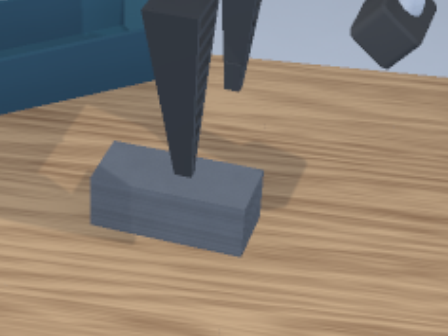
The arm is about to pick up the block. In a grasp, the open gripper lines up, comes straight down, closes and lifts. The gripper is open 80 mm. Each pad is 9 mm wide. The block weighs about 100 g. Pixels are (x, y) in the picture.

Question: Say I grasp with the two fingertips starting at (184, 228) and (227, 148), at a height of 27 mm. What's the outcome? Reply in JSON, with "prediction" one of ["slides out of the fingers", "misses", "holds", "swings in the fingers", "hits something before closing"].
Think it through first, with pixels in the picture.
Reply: Way in: clear.
The fingers overlap it by 5 mm from their tips.
Width at the pads: 38 mm
Once gripped, the pads press on it head-on.
Weight: about 100 g
Center of mass: (176, 197), 17 mm horizontally from the middle of where it's gripped
The pads can hold that.
Answer: {"prediction": "holds"}
